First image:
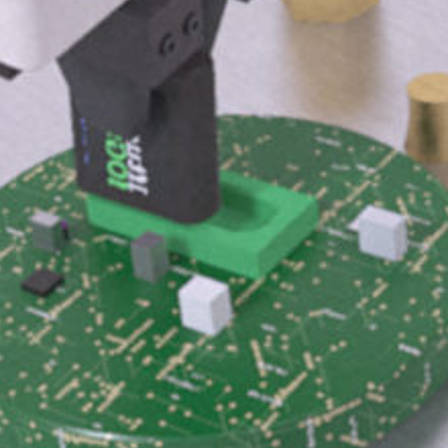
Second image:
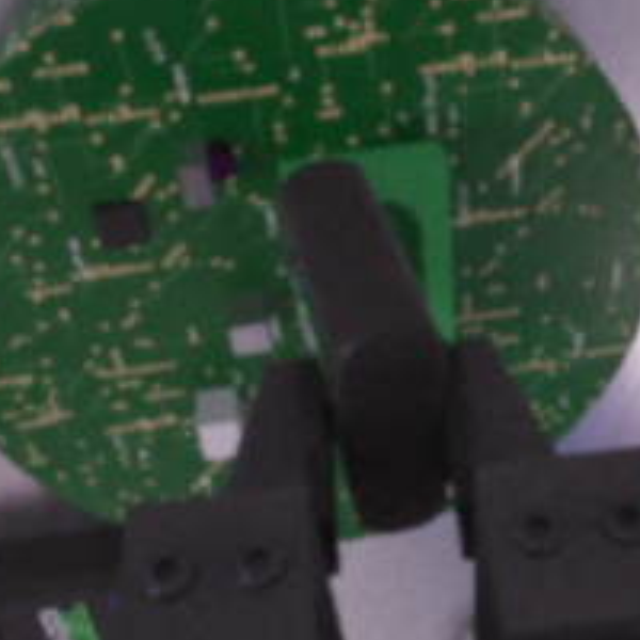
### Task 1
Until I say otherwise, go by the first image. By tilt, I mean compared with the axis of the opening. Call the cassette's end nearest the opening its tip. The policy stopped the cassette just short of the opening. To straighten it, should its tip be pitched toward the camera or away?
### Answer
Its tip should be pitched away from the camera.
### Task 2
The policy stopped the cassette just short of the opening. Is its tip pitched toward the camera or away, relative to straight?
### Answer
Its tip is pitched toward the camera.
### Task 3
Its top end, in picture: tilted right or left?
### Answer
right
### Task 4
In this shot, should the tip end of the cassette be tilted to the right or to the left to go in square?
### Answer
It should be tilted to the right.
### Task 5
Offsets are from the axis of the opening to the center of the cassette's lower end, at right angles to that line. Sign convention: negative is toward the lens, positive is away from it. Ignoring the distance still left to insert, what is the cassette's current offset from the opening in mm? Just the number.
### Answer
2
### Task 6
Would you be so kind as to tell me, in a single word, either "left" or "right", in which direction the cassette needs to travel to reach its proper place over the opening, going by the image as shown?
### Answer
right
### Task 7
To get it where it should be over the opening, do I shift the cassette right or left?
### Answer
right
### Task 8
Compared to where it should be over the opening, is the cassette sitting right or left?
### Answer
left
